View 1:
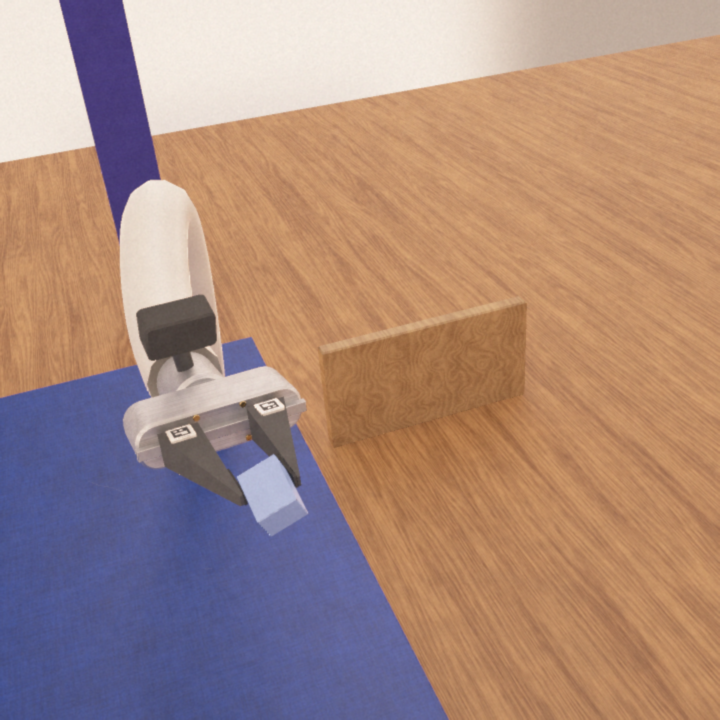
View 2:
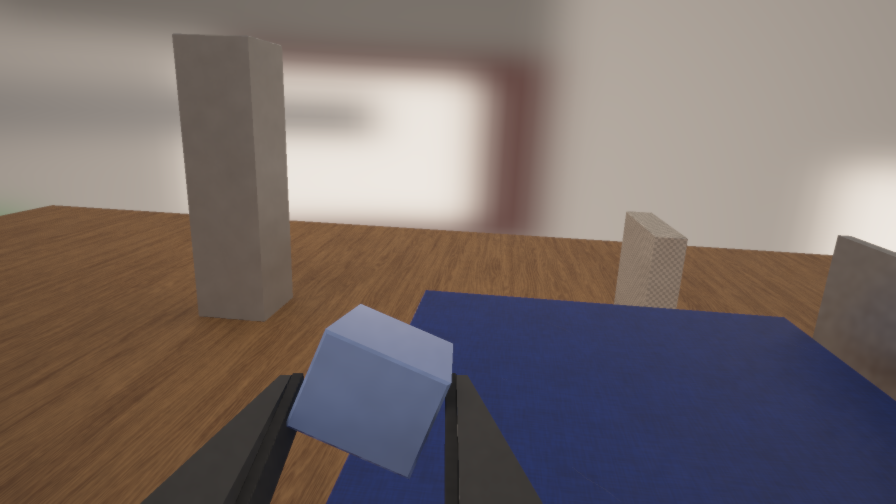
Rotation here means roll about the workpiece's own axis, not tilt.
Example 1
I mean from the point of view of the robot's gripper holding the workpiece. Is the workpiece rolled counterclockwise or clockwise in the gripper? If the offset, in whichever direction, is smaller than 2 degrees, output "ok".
Clockwise

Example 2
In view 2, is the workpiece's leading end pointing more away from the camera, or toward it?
Away
